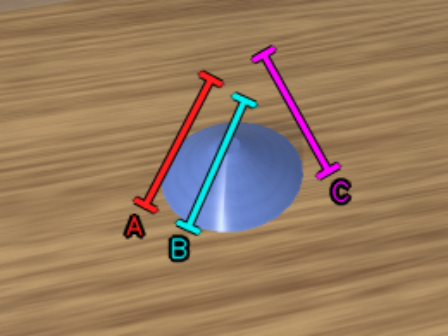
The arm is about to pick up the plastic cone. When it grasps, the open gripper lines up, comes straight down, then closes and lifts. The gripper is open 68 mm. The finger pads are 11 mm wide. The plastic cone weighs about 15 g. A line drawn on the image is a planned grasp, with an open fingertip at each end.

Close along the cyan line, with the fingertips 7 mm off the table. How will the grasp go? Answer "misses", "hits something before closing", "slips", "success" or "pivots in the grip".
slips
